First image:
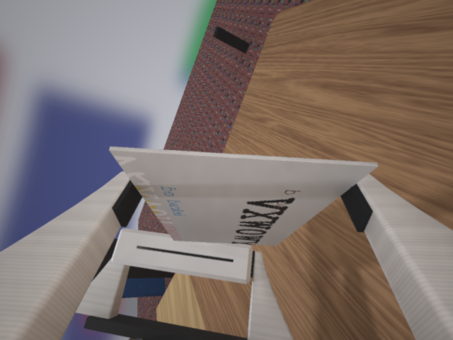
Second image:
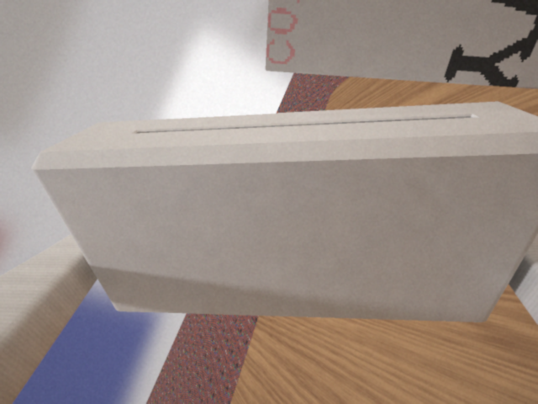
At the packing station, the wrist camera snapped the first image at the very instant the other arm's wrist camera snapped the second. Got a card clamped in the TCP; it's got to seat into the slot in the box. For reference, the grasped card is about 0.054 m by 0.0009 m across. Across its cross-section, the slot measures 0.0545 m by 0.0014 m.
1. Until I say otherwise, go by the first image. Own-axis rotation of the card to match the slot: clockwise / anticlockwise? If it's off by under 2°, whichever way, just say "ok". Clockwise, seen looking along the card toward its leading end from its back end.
clockwise

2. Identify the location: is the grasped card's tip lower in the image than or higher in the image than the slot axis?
higher

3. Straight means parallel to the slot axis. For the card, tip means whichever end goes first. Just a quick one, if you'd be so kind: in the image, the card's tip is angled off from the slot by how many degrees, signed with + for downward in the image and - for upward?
+4°

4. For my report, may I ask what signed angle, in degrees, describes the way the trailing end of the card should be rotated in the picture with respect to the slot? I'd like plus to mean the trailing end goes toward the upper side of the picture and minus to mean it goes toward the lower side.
-4°

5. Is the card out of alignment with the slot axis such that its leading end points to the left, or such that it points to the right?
left

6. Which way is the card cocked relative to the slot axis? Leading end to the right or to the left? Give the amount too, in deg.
8° left
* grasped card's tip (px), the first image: (225, 242)
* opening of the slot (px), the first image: (183, 253)
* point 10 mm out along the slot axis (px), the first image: (178, 252)
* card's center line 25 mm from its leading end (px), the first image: (228, 230)
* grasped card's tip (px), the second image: (422, 81)
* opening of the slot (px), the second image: (293, 124)
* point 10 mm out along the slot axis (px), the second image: (291, 54)
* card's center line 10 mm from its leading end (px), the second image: (444, 10)
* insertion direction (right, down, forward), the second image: [0.07, 0.84, 0.54]
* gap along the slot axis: 4 mm
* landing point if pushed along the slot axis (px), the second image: (418, 104)
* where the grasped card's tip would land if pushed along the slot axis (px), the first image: (226, 243)
